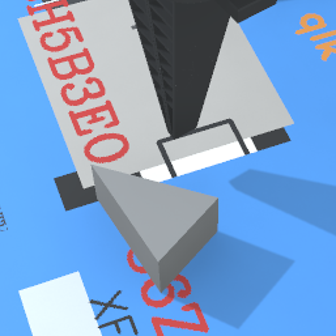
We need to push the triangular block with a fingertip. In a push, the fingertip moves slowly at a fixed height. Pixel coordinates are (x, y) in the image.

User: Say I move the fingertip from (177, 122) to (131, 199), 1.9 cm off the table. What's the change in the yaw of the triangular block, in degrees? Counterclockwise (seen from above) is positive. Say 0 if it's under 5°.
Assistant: 28
